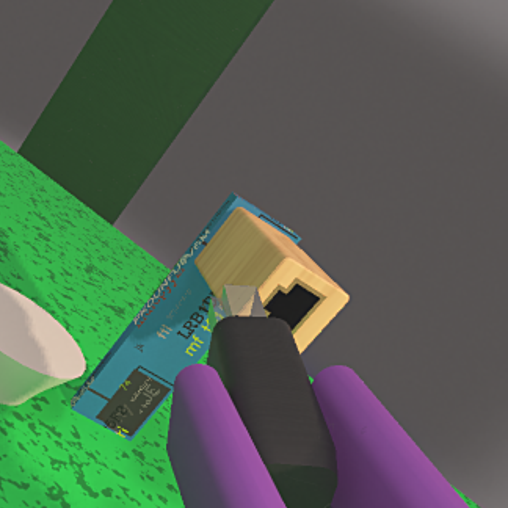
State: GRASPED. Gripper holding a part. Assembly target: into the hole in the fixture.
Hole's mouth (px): (290, 311)
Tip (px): (235, 307)
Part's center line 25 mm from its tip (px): (255, 380)
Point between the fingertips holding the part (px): (258, 414)
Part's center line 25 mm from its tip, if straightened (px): (272, 364)
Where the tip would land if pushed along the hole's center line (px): (221, 287)
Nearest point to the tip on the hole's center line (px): (308, 333)
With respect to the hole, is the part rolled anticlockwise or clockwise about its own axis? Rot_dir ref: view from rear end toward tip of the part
Anticlockwise
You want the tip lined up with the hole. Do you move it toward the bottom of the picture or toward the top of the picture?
Down
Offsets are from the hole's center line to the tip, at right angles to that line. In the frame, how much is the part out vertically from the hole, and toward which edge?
5.9 mm, toward the top edge
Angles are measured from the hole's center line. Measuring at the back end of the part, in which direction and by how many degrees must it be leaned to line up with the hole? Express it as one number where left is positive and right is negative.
-6°
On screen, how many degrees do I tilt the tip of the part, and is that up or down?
8°, down
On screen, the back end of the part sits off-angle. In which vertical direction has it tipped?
Down
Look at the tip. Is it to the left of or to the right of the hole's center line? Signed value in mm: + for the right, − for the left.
-16.6
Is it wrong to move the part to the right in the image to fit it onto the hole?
No
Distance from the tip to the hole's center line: 17.6 mm
